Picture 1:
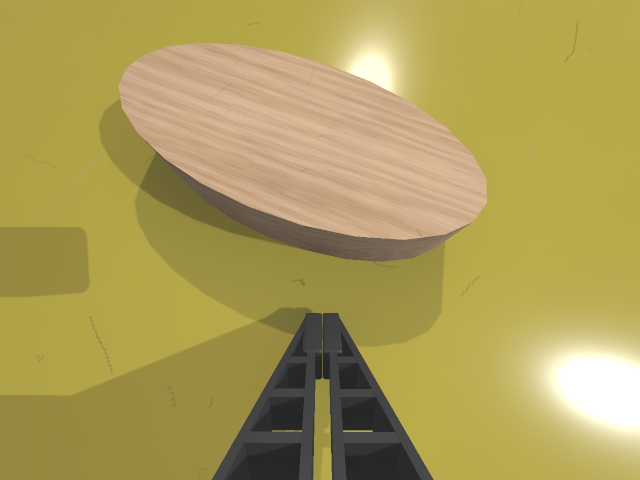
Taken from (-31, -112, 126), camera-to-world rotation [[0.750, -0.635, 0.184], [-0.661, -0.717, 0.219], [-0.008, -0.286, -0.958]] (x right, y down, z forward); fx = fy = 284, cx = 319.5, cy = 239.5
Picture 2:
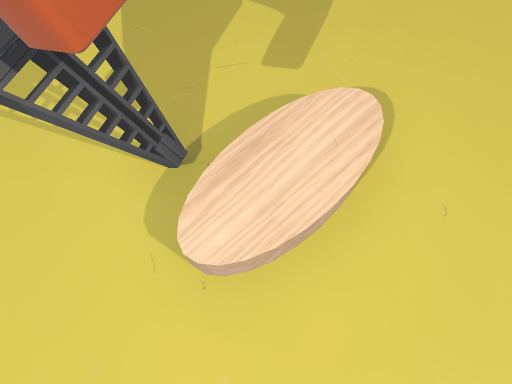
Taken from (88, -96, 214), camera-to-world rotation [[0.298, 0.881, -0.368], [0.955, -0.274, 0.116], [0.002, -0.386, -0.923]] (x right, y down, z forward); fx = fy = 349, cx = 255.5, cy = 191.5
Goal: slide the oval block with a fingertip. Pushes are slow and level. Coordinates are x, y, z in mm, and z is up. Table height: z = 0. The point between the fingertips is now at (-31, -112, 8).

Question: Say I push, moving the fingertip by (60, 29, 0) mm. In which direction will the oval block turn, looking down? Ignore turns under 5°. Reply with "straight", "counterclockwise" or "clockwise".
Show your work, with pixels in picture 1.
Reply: The push goes from (322, 325) to (376, 185).
In picture 1, it goes mostly up.
The center of mass is at (295, 155). Projected to the push's height, it's at (297, 167).
The push's line passes right of the center of mass.
Pushing up, right of the center of mass, turns it counterclockwise.
Answer: counterclockwise
